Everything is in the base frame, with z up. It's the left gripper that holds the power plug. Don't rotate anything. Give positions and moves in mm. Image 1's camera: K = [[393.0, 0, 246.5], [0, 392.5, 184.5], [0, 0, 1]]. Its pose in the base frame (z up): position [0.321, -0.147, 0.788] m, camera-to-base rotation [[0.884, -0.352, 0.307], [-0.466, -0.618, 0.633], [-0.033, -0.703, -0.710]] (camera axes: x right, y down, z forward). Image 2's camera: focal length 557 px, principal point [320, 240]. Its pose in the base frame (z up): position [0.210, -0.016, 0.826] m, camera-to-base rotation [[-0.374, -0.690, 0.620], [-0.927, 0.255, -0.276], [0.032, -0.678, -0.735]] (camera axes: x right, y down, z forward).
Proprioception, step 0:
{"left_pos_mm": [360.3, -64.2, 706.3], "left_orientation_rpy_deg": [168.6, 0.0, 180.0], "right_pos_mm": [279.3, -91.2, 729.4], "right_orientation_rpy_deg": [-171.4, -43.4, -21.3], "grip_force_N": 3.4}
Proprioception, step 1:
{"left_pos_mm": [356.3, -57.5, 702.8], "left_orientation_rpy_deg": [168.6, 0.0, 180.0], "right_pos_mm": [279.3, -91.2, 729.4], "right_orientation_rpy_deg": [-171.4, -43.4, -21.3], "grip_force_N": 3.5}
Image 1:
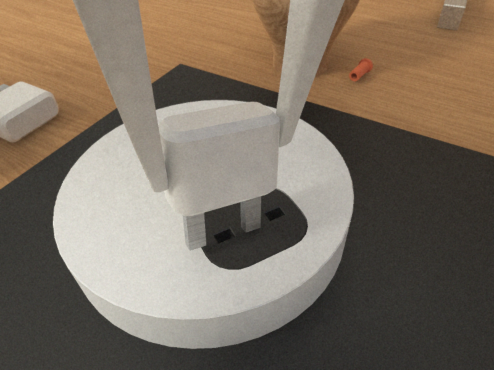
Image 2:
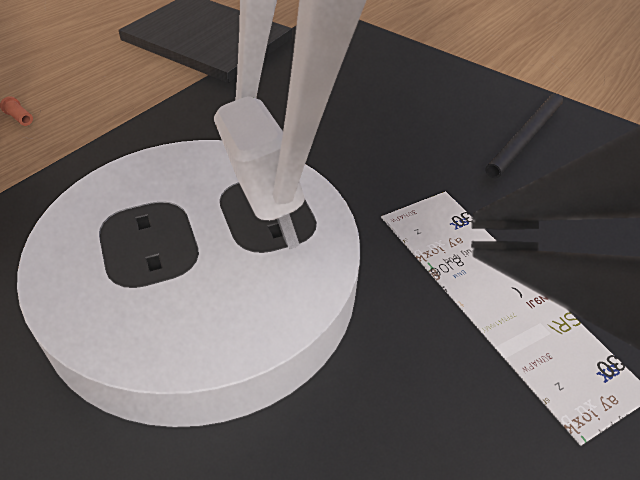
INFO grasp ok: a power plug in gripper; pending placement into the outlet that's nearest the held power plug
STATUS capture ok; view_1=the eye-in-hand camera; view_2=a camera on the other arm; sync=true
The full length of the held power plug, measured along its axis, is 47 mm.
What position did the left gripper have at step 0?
[360.3, -64.2, 706.3]
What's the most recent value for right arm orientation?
[-171.4, -43.4, -21.3]
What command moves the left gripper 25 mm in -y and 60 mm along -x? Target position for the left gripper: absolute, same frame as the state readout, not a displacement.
[296.3, -82.5, 702.8]
